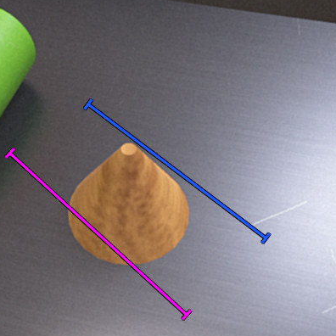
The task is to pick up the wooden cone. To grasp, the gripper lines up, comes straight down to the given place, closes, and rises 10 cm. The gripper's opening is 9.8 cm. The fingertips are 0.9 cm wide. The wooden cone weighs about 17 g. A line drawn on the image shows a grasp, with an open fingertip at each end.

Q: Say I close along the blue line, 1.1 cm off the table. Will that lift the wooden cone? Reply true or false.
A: false
